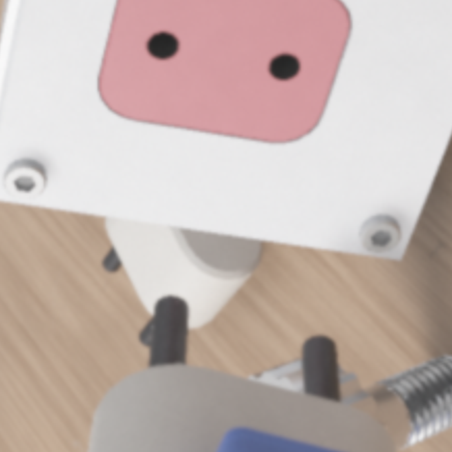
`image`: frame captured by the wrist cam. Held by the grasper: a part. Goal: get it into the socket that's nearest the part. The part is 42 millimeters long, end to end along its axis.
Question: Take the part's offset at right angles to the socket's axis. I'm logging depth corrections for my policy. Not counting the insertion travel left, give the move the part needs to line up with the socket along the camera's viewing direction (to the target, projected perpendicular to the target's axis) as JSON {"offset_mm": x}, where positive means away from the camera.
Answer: {"offset_mm": -5.9}
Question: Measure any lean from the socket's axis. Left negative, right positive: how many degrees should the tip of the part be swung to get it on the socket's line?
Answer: -4°
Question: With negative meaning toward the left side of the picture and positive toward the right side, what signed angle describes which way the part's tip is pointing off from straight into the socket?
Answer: +4°
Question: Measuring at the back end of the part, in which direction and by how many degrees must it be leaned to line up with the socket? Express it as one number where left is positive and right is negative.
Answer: -4°
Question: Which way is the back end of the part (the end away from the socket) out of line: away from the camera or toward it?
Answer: Toward it
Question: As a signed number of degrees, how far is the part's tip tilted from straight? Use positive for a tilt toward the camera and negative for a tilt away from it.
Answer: -3°
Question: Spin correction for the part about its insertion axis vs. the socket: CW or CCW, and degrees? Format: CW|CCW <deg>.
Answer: CCW 5
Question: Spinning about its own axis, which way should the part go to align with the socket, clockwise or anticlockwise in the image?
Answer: It should go anticlockwise.
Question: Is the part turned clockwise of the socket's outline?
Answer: Yes.
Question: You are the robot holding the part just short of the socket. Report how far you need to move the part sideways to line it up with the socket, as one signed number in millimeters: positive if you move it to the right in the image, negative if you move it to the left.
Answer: +1.0 mm
